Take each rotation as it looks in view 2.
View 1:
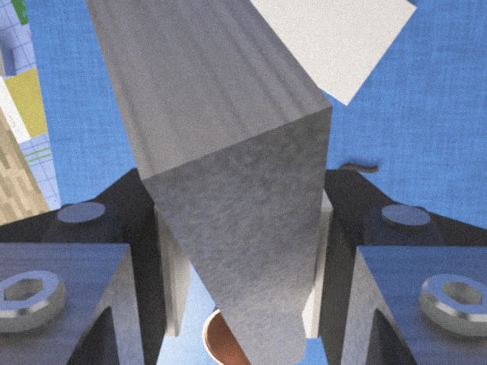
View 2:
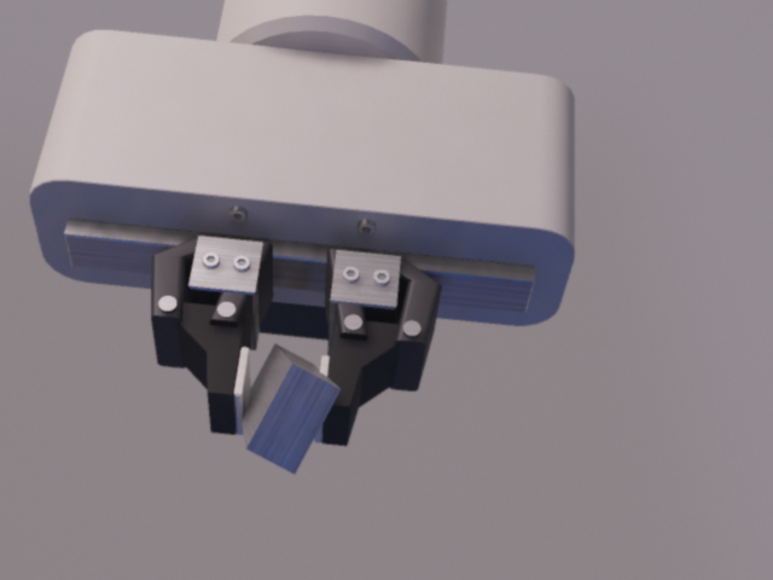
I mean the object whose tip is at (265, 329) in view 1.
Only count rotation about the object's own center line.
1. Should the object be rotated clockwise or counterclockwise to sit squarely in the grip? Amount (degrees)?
23° counterclockwise
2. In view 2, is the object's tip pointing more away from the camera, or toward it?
Toward
